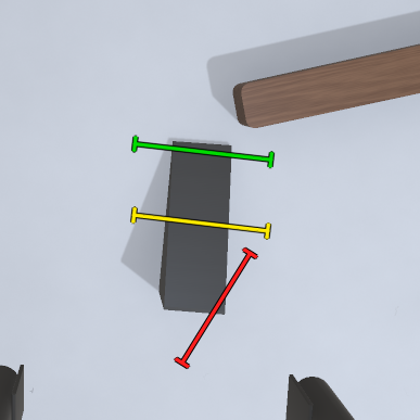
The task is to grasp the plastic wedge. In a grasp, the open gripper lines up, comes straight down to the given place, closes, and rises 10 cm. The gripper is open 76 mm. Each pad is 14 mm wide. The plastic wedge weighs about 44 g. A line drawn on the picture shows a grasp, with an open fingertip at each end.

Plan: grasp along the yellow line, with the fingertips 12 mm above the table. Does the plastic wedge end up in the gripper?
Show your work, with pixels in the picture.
Open fingertips: (134, 215) and (267, 231)
Way in: clear.
The fingers overlap it by 6 mm from their tips.
Width at the pads: 33 mm
Once gripped, the pads press on it head-on.
Weight: about 44 g
Center of mass: (194, 244), 13 mm horizontally from the middle of where it's gripped
The pads can hold that.
Answer: Yes
